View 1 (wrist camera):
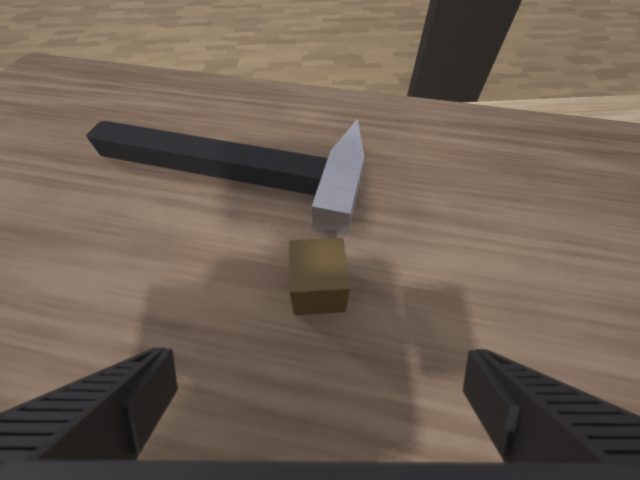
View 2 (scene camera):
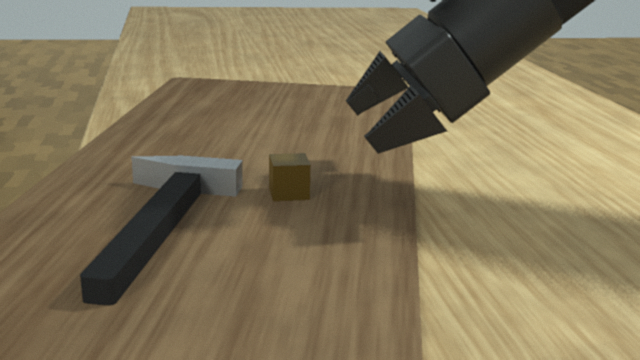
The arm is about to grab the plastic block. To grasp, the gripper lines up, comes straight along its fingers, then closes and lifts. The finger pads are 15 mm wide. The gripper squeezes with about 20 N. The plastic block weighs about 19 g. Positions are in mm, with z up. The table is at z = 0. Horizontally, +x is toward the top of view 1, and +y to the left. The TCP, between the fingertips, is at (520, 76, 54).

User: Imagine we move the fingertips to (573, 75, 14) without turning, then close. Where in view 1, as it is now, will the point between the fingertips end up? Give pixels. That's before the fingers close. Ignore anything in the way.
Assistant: (320, 276)

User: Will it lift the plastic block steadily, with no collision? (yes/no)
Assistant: yes

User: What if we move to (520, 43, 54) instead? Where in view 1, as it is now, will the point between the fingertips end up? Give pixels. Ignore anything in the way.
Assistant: (426, 369)

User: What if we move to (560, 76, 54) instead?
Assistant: (320, 258)
